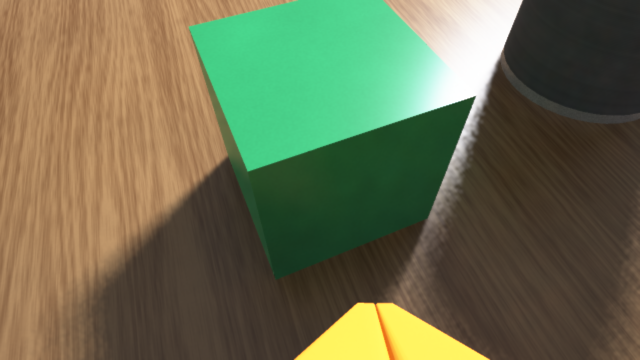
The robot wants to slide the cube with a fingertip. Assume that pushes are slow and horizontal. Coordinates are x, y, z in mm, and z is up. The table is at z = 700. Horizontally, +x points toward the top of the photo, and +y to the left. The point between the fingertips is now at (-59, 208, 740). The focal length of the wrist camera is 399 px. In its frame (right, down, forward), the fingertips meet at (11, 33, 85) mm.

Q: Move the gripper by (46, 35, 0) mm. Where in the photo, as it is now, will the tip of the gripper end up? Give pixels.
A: (238, 165)

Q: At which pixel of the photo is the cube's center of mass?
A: (321, 132)

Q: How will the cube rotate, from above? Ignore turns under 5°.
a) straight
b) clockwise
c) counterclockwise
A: b
